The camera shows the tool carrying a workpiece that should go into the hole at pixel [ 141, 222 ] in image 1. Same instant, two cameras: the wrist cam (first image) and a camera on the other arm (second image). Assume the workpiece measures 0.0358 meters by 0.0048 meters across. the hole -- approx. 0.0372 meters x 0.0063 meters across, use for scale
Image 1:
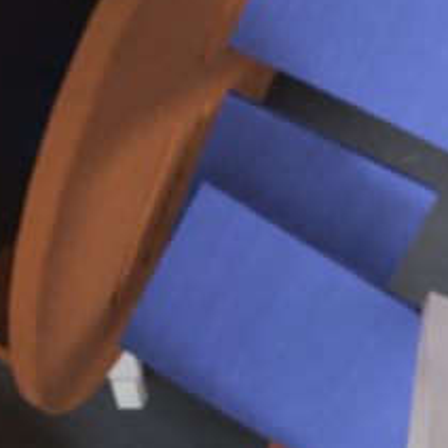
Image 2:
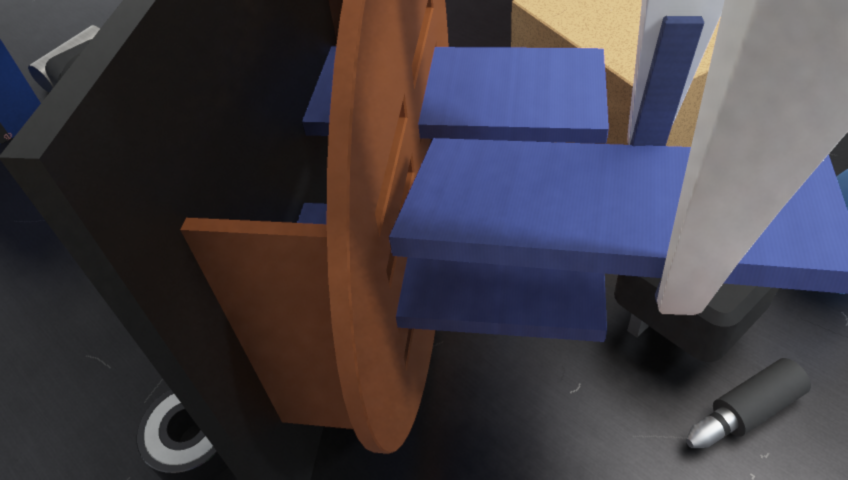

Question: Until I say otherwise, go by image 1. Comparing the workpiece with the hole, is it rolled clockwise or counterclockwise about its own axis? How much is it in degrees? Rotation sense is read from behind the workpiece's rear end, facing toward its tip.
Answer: Clockwise, 9°

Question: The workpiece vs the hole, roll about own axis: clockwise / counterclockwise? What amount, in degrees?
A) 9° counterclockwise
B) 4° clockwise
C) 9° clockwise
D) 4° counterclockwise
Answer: C

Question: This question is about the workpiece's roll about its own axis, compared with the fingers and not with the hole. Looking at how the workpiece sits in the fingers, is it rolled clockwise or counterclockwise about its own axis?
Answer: Clockwise

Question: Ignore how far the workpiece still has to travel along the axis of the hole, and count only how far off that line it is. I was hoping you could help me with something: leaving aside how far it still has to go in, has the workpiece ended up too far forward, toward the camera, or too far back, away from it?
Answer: back

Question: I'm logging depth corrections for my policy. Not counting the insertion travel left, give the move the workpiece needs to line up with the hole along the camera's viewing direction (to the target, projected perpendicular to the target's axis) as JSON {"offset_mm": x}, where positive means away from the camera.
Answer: {"offset_mm": -5.5}

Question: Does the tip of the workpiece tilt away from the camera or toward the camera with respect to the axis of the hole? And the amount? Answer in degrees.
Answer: Away, 1°

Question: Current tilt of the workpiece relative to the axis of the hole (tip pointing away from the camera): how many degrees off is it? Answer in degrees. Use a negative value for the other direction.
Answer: 1

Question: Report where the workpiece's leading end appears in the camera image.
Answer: (160, 263)

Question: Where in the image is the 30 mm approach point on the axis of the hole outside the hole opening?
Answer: (295, 295)

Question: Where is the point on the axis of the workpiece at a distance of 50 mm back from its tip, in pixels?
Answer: (394, 406)

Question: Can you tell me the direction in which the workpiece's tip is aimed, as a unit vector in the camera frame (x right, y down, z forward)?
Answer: [-0.84, -0.52, -0.12]

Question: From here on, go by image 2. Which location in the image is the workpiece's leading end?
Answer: (413, 192)

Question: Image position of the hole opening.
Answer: (392, 160)

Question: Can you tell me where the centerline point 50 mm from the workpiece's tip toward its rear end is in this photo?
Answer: (660, 206)

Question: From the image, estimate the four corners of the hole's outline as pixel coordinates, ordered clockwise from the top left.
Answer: (404, 96), (407, 117), (379, 234), (375, 213)

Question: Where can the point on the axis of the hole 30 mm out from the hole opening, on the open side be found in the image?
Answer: (531, 165)

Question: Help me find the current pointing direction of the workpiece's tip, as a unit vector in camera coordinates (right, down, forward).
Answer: [-0.96, -0.07, 0.26]

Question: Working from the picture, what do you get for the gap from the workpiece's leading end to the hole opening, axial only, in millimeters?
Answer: 5.5 mm

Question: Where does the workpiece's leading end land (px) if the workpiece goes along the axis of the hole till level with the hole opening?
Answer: (388, 191)

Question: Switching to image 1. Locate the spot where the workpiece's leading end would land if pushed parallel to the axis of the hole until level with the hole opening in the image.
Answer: (134, 250)

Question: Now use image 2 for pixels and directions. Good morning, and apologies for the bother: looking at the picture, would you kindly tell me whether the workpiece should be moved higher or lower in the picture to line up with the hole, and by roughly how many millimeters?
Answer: Higher, by 6.6 mm

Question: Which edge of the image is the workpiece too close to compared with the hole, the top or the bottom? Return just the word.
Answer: bottom
